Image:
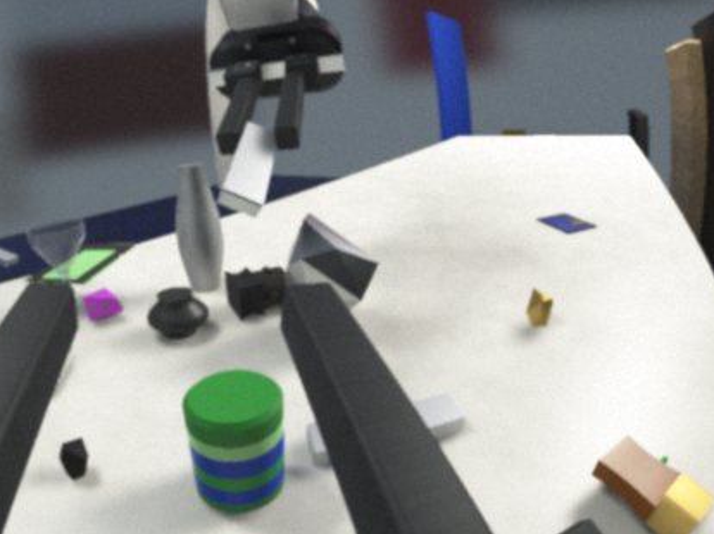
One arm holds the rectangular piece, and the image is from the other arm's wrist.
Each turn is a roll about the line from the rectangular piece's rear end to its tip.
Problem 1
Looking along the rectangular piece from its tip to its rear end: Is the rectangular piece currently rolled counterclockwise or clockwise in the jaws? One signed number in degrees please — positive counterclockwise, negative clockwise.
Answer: -32
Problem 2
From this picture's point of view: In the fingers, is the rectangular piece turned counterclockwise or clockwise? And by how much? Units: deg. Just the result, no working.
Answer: 32 degrees clockwise
